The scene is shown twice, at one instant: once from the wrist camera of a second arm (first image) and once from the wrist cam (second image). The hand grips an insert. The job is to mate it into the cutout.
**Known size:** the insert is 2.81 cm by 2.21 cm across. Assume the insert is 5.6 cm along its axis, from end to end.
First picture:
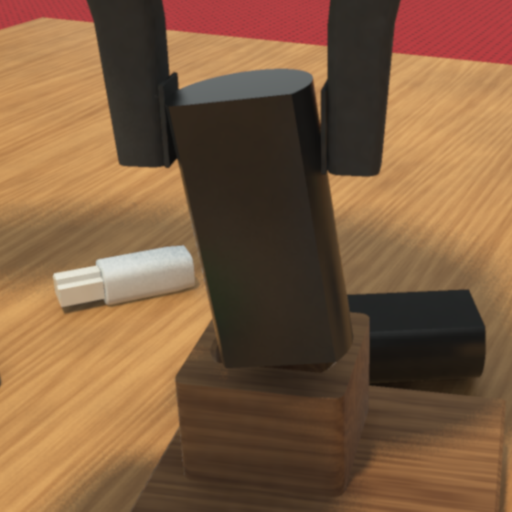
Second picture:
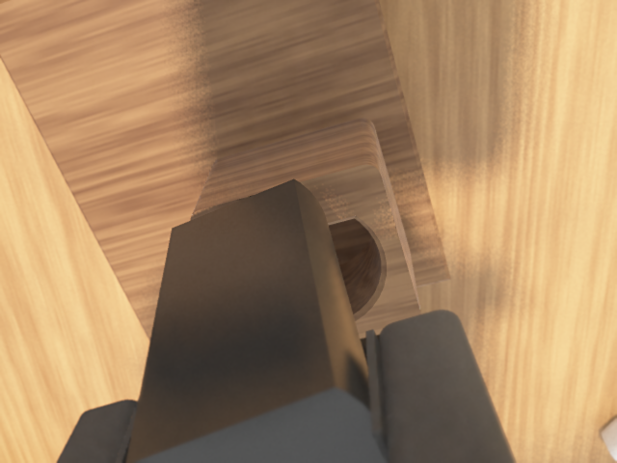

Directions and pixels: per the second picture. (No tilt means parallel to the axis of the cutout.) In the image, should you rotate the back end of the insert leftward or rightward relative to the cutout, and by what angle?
Leftward, 7.3°
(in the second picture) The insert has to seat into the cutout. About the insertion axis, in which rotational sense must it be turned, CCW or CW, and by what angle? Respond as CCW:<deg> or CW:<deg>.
CW:3.6
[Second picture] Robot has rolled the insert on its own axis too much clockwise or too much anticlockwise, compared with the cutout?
anticlockwise
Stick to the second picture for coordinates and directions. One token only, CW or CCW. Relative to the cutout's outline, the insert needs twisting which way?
CW
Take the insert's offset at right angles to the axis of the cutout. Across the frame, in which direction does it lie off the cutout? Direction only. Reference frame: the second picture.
left
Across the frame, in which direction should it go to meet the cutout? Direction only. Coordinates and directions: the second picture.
right
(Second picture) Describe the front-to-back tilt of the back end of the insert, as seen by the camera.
Leaning toward the camera
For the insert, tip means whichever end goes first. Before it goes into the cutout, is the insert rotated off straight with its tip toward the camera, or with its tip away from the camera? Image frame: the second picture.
It's rotated with its tip away from the camera.
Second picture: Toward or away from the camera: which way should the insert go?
Away from the camera
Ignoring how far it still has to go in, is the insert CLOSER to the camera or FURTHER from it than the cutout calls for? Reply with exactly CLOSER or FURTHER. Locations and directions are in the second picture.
CLOSER
